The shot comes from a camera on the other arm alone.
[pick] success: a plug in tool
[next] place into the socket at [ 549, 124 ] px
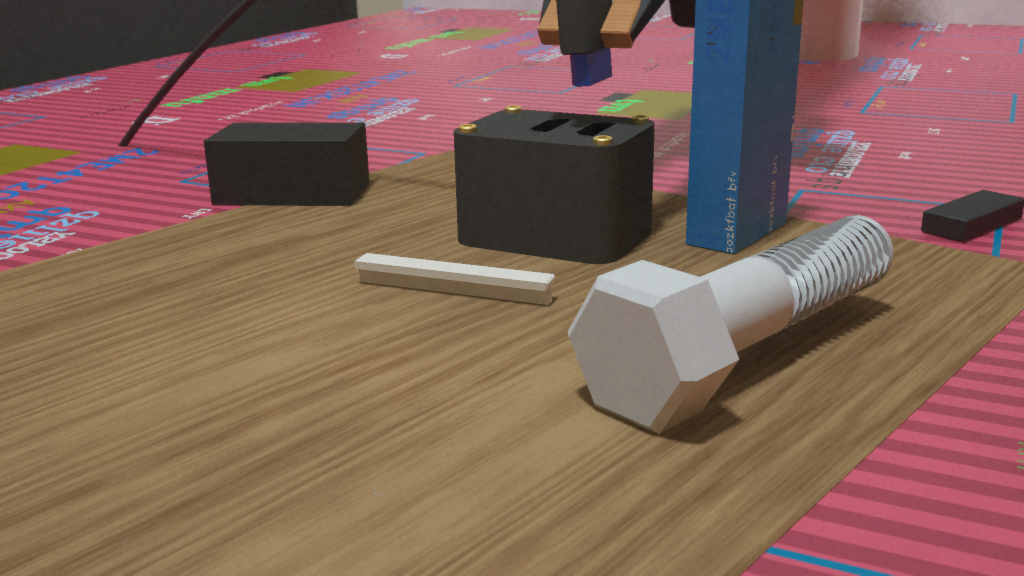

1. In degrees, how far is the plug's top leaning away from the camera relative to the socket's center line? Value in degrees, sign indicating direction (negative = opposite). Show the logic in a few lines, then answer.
If it were straight, the plug would be seen about 80° from end-on
It's seen about 83° from end-on
Its top leans 83 - 80 = 3° away from the camera, so its tip points toward the camera
=> 3
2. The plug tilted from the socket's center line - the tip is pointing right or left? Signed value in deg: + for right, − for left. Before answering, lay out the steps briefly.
Tip at (591, 81)
20 mm back along its center line: (586, 18)
If it were straight, that would be at (591, 18)
The difference has a component of 5.3 px left
At about 3.19 px/mm, that's 5.3 / 3.19 = 1.7 mm
Its top leans asin(1.7 / 20) = 5° that way, so its tip points right
=> 5
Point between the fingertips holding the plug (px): (583, 39)
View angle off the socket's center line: 78 degrees
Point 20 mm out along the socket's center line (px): (549, 62)
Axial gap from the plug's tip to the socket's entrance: 13.7 mm
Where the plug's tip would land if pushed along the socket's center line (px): (590, 124)
